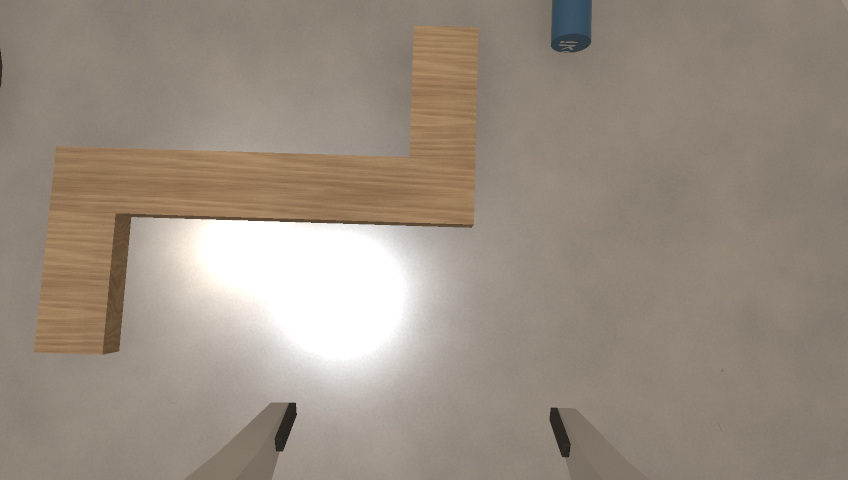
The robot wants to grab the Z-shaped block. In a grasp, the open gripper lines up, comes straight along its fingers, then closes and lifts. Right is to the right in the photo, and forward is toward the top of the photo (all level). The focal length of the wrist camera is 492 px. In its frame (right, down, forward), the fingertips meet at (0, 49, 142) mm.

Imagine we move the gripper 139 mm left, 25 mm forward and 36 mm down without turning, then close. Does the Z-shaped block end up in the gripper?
No.
